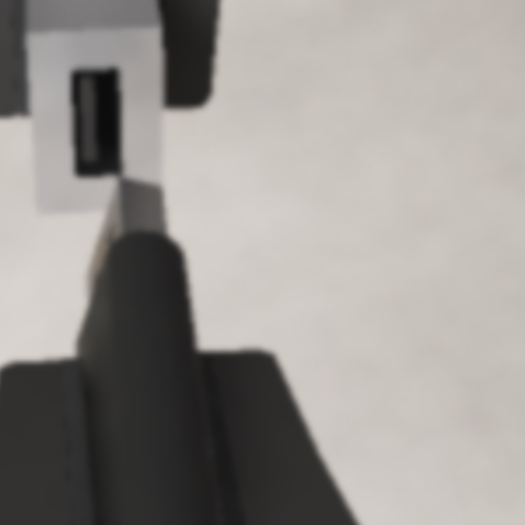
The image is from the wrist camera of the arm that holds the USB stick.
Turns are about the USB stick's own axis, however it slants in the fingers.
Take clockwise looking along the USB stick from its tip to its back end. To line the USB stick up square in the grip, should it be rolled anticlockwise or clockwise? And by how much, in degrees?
clockwise, 16.9°
